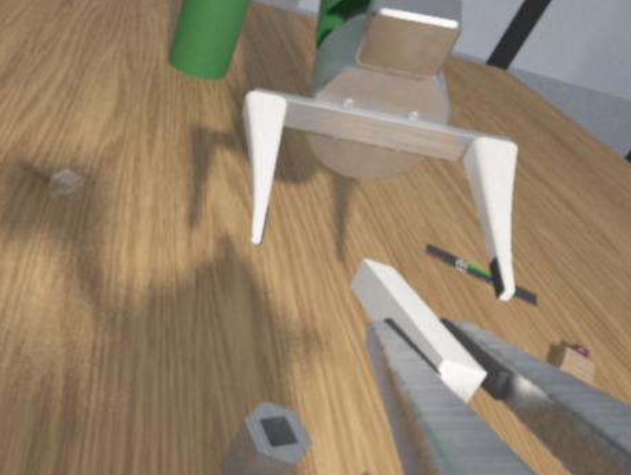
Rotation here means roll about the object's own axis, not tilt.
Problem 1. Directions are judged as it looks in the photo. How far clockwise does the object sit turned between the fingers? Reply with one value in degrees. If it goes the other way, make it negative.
18.2
